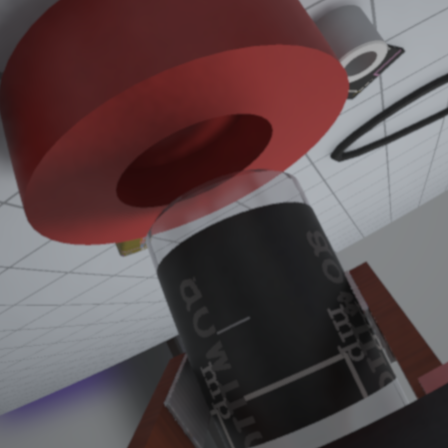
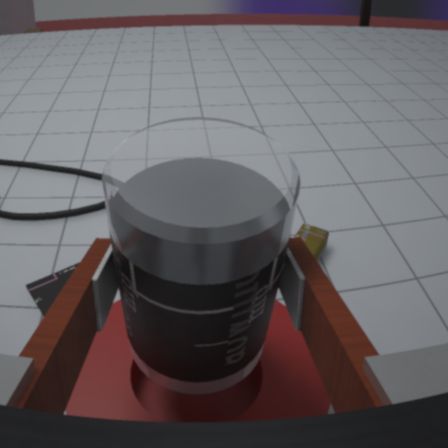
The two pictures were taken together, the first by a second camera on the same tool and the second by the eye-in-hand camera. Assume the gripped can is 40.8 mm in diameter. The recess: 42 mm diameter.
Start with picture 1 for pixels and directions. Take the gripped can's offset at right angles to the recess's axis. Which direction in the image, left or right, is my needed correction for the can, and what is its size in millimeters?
Left, 0.9 mm
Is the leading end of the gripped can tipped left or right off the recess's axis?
right
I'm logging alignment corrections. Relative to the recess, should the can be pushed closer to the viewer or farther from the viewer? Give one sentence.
It should be pushed closer to the viewer.
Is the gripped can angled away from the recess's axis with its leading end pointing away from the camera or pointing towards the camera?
away
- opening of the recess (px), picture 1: x=196, y=165
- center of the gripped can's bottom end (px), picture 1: x=221, y=211
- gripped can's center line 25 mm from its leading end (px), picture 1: x=261, y=302
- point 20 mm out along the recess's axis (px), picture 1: x=229, y=237
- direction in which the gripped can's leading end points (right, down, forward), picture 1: [-0.41, -0.83, 0.39]
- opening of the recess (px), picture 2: x=196, y=372
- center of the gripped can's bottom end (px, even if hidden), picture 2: x=196, y=337
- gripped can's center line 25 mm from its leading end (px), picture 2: x=197, y=290
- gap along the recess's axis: 11.9 mm
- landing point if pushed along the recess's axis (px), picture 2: x=196, y=358
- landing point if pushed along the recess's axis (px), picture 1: x=202, y=170
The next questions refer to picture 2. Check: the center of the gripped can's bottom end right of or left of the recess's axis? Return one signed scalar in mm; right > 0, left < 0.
+0.1
